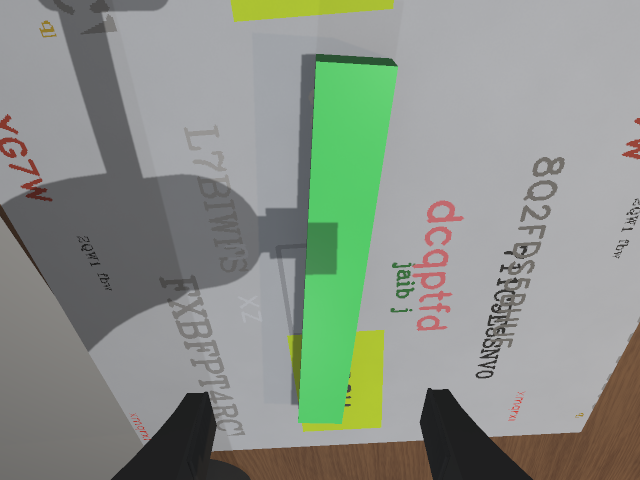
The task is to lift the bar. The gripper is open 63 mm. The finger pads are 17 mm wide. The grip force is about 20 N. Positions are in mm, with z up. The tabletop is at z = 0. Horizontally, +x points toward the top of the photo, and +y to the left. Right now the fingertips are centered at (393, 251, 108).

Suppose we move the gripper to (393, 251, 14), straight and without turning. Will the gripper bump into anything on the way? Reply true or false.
false

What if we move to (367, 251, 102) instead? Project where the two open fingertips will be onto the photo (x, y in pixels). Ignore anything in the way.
(227, 438) and (408, 434)

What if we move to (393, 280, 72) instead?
(154, 322) and (324, 320)

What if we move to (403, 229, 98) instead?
(287, 360) and (492, 357)
